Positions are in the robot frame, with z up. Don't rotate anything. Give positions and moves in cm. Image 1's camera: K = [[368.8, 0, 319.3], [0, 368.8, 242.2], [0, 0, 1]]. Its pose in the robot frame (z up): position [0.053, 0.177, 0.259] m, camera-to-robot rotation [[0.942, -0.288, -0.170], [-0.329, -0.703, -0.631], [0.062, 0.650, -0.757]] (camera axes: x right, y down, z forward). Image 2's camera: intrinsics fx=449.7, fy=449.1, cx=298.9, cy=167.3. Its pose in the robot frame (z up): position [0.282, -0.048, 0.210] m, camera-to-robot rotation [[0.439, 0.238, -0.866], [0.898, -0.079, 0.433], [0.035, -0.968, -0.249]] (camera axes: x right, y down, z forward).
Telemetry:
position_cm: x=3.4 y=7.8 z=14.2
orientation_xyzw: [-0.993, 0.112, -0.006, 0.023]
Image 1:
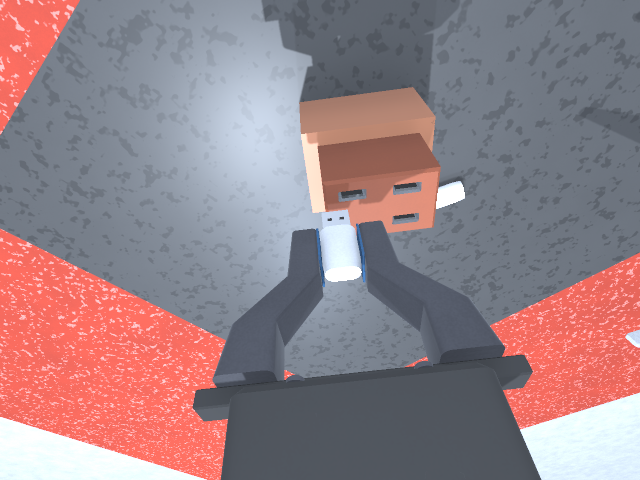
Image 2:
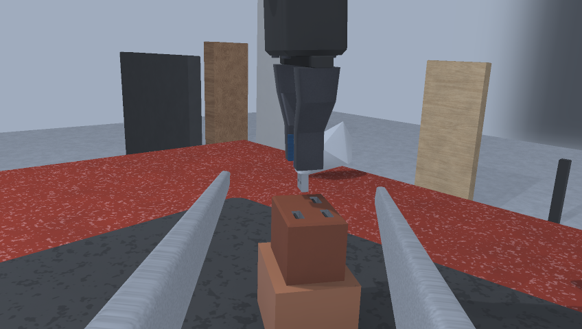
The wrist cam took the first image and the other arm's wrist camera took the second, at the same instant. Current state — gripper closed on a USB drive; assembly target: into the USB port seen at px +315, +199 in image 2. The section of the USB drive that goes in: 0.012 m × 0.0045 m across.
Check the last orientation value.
[-0.993, 0.112, -0.006, 0.023]
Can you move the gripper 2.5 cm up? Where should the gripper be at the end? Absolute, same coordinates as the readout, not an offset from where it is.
x=3.4 y=7.8 z=16.7
